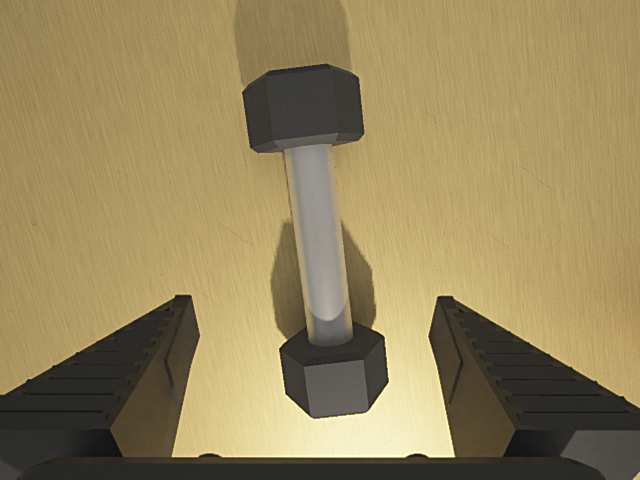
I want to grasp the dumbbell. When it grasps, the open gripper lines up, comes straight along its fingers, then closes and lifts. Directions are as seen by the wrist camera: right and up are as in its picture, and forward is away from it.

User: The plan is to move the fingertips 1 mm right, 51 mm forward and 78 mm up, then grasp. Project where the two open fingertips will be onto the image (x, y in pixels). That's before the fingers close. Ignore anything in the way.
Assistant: (234, 106) and (399, 108)

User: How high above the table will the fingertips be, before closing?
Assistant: 55 mm

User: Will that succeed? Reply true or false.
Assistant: false

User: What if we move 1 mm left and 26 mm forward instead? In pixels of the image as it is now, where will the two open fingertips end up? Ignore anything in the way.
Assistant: (215, 302) and (410, 303)

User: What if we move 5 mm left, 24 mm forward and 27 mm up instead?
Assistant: (203, 224) and (399, 226)

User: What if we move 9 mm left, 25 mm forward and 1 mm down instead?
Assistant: (193, 306) and (388, 307)
